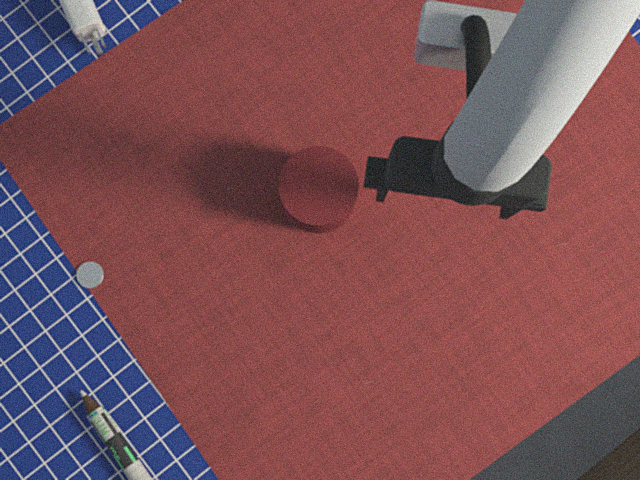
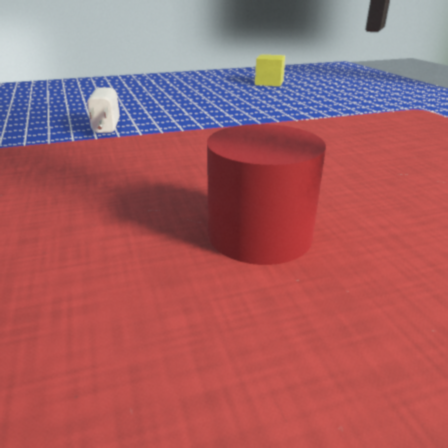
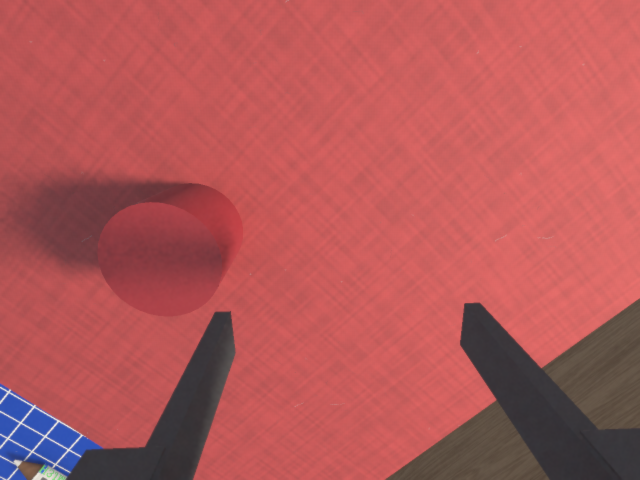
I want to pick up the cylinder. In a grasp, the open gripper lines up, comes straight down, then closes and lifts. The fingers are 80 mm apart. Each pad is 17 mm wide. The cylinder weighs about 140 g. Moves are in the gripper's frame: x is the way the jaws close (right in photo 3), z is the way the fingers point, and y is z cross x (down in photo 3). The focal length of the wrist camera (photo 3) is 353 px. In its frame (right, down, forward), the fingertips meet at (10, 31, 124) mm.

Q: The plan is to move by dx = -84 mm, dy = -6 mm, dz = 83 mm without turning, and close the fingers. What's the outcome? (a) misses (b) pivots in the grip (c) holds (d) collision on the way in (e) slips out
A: c
